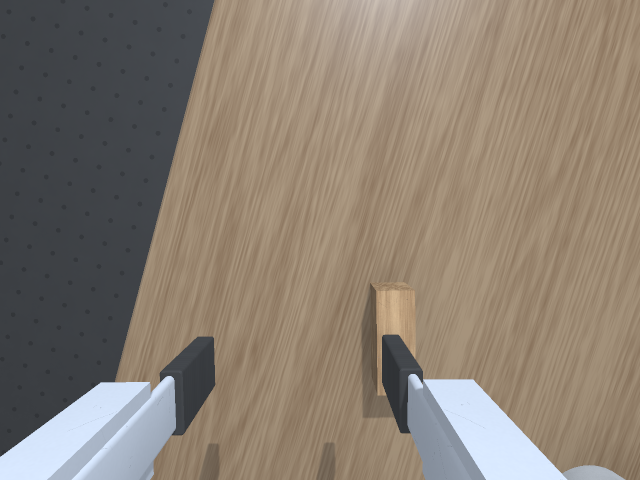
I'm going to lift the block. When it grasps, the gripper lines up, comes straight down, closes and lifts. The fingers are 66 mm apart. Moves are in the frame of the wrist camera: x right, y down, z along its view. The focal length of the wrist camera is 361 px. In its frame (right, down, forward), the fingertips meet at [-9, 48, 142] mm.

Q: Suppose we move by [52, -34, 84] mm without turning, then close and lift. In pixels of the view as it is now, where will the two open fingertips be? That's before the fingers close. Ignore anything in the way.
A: [336, 262] and [441, 260]

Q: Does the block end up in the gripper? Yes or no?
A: No

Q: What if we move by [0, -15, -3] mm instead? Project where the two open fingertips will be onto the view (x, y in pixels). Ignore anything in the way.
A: [213, 325] and [383, 323]

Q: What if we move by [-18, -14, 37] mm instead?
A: [200, 307] and [333, 306]

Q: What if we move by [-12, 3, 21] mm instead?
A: [201, 352] and [346, 351]

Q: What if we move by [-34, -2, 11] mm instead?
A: [144, 348] and [298, 346]

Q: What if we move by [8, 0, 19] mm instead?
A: [244, 347] and [392, 345]

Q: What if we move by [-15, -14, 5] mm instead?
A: [182, 322] and [344, 320]

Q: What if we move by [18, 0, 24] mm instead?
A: [269, 344] and [413, 342]

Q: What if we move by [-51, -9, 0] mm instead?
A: [87, 339] and [253, 337]
